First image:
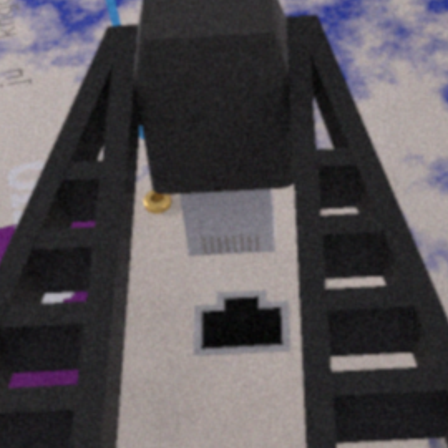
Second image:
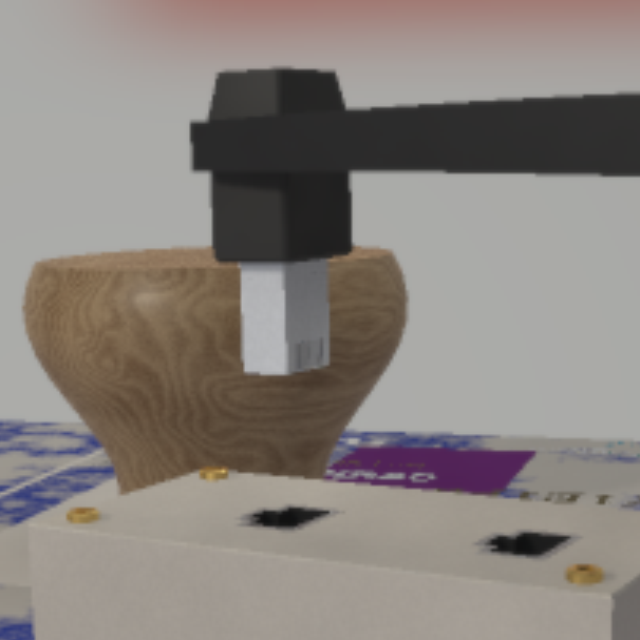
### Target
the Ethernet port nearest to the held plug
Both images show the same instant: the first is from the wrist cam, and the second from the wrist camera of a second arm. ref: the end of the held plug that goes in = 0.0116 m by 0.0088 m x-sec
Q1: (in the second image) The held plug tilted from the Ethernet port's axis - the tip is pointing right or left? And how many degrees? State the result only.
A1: 0 degrees
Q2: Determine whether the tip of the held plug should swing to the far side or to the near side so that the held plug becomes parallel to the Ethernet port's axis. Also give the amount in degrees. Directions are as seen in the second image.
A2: 0 degrees
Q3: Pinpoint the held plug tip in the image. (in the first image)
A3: (232, 236)
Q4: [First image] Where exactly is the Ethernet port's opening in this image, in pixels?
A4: (241, 327)
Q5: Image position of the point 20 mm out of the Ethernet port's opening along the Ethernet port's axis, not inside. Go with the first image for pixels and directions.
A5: (231, 238)
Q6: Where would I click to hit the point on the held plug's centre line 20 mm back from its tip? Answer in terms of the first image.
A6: (220, 131)
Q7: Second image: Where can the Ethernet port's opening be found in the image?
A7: (290, 517)
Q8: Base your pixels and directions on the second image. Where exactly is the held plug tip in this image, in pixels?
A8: (287, 369)
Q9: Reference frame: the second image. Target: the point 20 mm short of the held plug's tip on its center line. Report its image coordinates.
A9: (283, 221)
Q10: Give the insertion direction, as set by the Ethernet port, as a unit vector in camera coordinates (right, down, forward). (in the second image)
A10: [0.04, 0.98, 0.20]
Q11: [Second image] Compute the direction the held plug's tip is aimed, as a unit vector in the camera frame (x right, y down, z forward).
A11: [0.04, 0.98, 0.20]
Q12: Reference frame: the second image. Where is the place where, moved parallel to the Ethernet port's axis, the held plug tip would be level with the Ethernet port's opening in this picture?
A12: (291, 517)
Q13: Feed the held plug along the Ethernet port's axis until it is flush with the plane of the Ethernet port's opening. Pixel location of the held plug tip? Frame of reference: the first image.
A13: (242, 328)
